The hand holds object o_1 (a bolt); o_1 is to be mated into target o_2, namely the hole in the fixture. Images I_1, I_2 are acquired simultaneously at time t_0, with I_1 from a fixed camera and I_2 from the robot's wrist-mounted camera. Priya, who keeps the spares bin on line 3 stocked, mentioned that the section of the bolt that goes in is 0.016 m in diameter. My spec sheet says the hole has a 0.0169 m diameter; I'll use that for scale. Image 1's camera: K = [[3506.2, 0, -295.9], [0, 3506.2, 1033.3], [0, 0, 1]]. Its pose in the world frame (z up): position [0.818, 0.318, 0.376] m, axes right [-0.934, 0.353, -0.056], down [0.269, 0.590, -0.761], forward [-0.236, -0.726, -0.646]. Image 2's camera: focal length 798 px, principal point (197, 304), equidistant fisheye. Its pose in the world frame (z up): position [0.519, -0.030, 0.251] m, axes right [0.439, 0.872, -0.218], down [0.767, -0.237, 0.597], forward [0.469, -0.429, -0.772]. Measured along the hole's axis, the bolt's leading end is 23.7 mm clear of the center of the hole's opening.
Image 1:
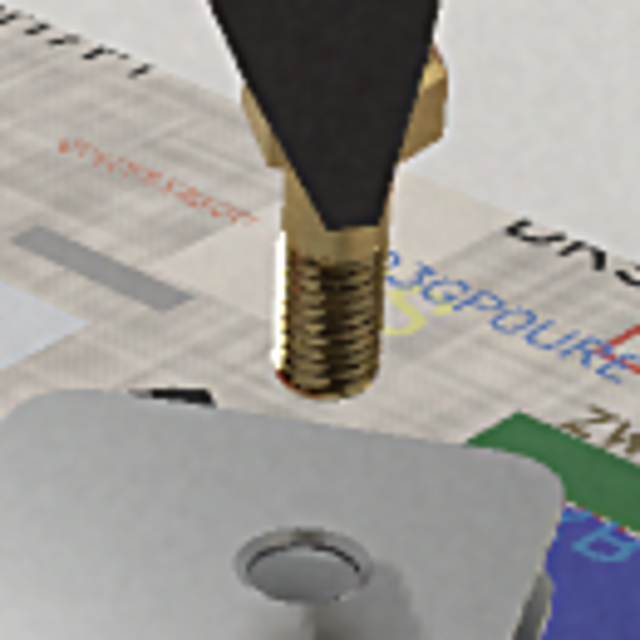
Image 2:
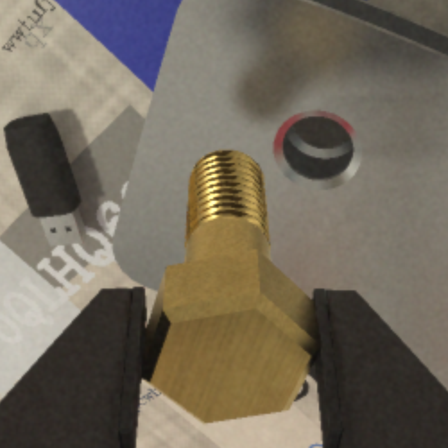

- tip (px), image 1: (326, 368)
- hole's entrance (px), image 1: (303, 565)
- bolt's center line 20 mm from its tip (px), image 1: (333, 263)
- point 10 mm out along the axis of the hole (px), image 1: (307, 508)
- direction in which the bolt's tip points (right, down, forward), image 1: [0.09, 0.62, 0.78]
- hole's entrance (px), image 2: (317, 151)
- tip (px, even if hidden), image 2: (226, 180)
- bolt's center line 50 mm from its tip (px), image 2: (229, 337)
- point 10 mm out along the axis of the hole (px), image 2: (313, 170)
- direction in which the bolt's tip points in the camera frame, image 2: [0.02, -0.62, 0.78]
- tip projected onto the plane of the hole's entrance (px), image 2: (245, 133)
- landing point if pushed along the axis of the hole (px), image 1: (317, 504)
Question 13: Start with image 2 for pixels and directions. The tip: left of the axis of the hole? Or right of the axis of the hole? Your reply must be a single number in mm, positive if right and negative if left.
-17.4
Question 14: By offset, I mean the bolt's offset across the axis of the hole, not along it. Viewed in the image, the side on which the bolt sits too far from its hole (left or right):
Left
